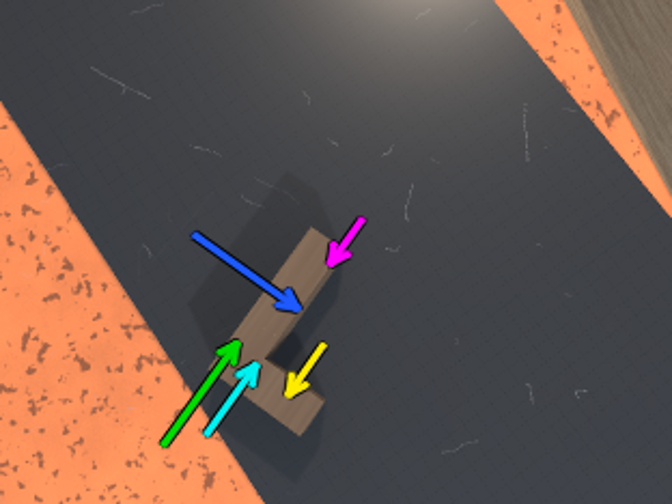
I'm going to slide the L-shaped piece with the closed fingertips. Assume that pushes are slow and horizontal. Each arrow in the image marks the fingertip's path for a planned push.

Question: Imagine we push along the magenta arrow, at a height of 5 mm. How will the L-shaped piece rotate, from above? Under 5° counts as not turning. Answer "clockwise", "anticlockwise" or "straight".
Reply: straight
